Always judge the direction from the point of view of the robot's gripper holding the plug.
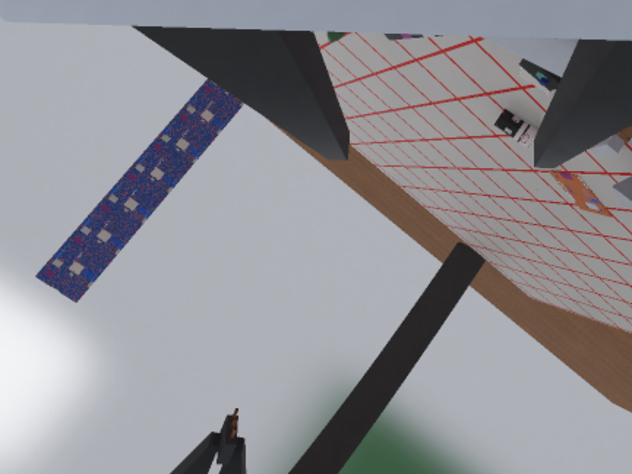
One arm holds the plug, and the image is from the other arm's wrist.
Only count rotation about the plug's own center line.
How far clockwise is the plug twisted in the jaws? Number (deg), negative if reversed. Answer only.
9
